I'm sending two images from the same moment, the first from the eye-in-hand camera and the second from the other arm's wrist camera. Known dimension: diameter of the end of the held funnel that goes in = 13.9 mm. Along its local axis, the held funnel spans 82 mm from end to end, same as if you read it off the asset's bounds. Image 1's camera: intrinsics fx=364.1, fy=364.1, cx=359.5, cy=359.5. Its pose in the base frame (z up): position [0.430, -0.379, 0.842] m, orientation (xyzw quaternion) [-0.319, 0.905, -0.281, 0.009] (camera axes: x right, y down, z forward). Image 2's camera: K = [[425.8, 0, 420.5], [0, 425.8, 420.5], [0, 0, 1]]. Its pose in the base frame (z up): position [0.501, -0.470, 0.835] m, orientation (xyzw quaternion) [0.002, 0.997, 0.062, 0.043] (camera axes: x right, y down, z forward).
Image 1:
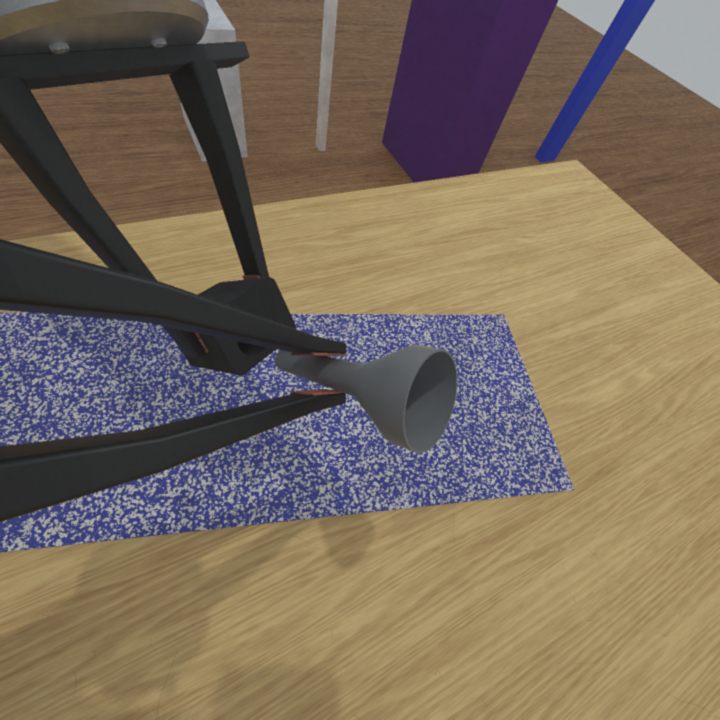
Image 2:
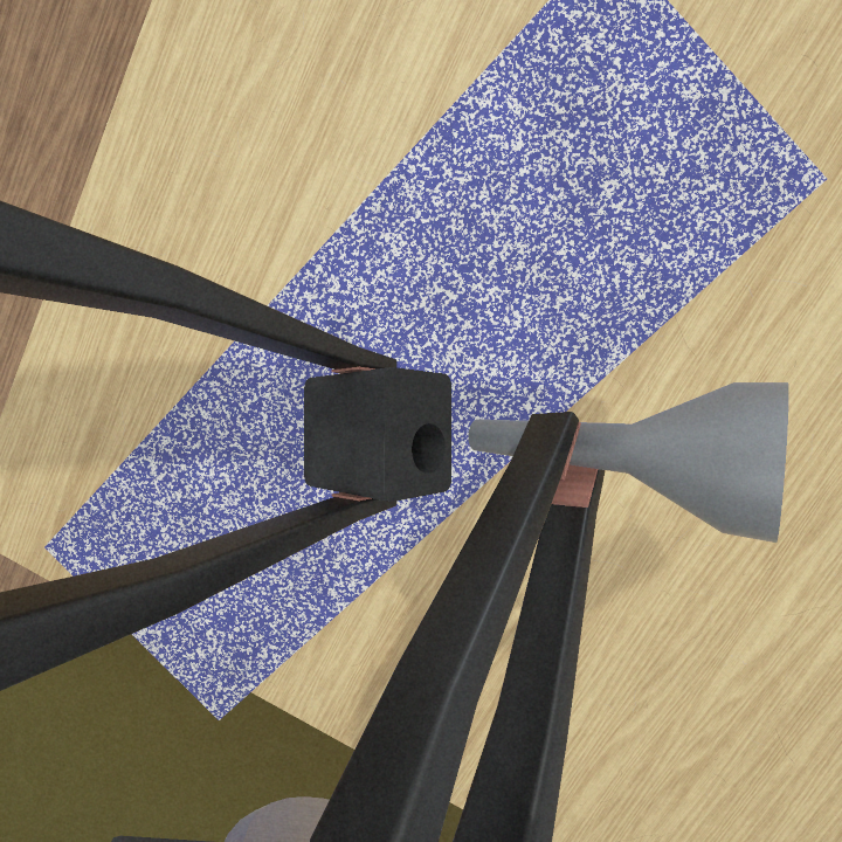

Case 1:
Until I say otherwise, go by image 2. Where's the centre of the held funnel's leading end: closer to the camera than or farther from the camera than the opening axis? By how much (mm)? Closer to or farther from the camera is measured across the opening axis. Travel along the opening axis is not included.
Farther, 13.9 mm
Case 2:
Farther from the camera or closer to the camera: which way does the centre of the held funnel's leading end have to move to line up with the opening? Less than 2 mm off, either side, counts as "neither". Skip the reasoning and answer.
Closer
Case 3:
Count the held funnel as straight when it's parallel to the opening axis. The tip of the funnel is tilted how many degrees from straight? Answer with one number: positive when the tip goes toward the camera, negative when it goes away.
+5°
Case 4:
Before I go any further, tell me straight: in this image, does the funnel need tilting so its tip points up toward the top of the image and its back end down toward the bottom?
No
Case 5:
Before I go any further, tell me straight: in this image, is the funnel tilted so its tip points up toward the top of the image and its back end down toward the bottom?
Yes
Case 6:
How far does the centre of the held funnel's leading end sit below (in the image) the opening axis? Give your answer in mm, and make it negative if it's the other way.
-5.3
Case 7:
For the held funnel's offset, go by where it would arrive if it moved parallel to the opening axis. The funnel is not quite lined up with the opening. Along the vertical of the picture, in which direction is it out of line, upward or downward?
Upward
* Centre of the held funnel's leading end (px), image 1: (284, 359)
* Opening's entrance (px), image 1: (252, 338)
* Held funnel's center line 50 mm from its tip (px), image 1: (363, 381)
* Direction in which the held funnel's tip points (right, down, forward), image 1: [-0.76, -0.18, 0.63]
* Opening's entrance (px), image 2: (429, 448)
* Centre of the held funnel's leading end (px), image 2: (476, 434)
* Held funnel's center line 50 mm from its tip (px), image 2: (632, 448)
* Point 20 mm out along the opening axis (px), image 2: (477, 451)
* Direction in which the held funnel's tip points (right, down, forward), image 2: [-0.78, -0.06, 0.62]
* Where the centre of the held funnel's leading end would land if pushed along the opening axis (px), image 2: (455, 434)
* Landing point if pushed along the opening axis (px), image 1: (272, 357)
